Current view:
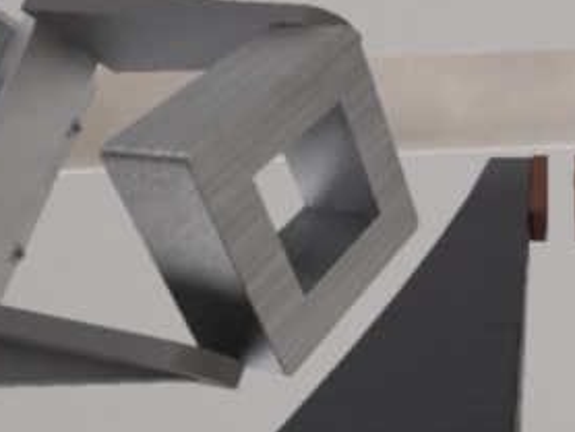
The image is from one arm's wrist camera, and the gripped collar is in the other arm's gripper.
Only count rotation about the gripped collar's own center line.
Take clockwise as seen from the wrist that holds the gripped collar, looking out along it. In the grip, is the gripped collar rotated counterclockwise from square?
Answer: Yes
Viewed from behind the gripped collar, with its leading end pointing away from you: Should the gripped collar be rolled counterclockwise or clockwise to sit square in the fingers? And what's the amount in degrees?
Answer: 32° clockwise
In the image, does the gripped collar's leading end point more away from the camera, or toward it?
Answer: Toward
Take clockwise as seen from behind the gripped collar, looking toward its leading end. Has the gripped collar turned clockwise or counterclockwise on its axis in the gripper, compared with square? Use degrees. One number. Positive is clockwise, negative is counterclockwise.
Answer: -32
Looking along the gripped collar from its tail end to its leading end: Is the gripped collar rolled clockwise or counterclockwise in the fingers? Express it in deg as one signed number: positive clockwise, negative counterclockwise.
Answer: -32
